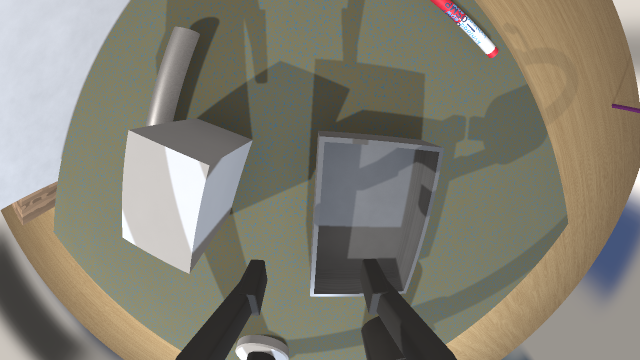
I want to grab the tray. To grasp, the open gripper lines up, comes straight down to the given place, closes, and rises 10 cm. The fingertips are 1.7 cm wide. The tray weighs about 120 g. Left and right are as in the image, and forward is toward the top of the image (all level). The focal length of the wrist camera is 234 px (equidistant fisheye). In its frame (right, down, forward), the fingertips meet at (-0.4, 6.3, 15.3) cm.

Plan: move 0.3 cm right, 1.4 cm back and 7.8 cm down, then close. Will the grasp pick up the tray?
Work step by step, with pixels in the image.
Open fingertips: (283, 232) and (348, 231)
Their height above the table: 1.6 cm
Way in: clear.
The fingers overlap it by 2.9 cm from their tips.
Width at the pads: 0.4 cm
Once gripped, the pads press on it head-on.
Weight: about 120 g
Center of mass: (366, 217), 5.4 cm horizontally from the middle of where it's gripped
The pads can hold that.
Answer: Yes.
